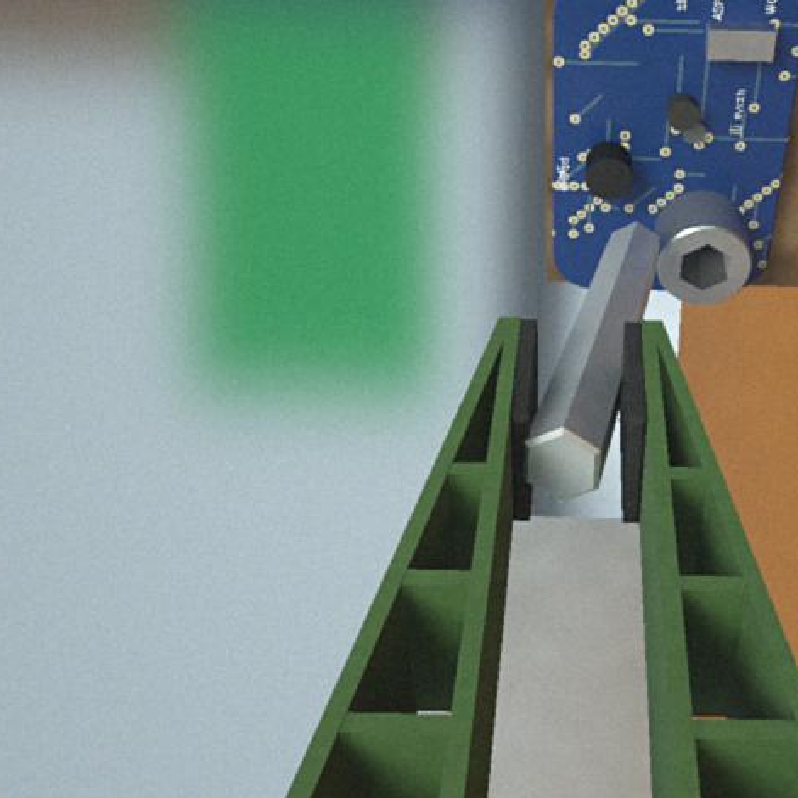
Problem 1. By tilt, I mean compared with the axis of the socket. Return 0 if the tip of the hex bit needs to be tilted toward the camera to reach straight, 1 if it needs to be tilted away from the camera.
0
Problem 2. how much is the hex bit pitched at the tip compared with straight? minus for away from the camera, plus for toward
-15°
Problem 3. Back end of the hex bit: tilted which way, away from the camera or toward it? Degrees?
Toward the camera, 15°
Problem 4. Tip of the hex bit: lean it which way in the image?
Left
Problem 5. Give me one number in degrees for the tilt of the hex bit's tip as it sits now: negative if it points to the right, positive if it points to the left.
-6°
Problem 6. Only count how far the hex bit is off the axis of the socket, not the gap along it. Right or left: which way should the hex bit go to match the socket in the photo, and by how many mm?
Right, 11.1 mm
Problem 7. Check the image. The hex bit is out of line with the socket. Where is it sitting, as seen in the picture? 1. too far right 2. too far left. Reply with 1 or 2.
2
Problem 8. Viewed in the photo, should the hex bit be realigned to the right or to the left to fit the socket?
Right
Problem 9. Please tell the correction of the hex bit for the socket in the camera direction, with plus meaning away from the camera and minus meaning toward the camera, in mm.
+7.4 mm
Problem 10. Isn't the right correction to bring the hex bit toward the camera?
No
